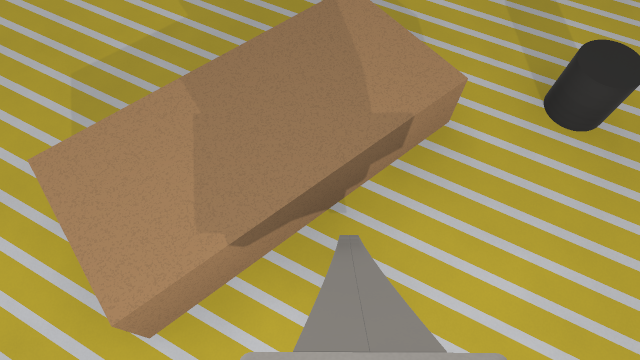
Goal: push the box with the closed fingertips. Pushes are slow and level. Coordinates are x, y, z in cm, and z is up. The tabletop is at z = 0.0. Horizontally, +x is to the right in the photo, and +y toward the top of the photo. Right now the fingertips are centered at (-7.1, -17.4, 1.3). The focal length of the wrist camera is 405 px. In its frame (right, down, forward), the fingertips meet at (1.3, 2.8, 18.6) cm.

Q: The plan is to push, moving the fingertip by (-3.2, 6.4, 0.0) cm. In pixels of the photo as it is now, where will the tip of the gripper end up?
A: (283, 127)

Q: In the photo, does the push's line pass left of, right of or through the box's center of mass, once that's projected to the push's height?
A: Right of it

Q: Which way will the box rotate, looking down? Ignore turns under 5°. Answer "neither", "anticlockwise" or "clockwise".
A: anticlockwise

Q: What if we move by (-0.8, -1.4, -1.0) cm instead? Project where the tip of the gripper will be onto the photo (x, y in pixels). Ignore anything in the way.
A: (330, 277)
